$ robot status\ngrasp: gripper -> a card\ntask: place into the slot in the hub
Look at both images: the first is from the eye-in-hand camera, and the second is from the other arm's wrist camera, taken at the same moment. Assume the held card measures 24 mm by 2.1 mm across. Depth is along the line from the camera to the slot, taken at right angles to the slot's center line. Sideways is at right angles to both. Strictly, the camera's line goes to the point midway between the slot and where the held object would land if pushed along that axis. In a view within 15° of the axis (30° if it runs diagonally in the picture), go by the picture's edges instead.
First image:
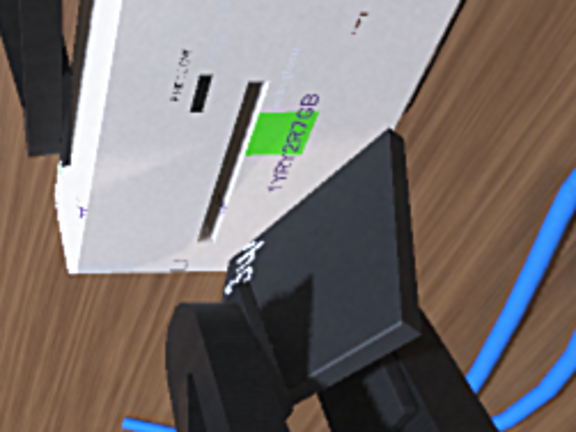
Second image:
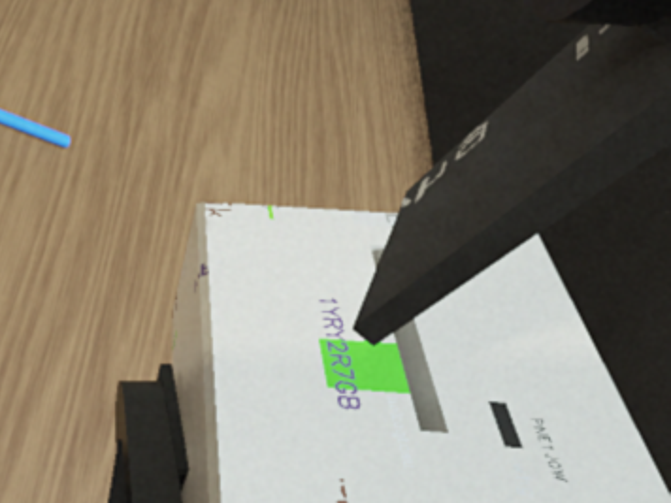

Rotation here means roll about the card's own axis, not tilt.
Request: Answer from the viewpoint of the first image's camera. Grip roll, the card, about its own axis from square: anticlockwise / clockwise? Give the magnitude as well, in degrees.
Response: clockwise, 27.0 degrees

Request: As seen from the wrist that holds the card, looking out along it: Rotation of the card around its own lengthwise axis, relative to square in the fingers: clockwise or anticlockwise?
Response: clockwise

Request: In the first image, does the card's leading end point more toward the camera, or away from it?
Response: away

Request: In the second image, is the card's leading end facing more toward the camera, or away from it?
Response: away

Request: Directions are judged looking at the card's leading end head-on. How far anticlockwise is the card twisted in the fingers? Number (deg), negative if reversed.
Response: +27.0

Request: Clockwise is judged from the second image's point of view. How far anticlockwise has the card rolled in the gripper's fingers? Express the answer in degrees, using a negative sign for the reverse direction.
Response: -27.0
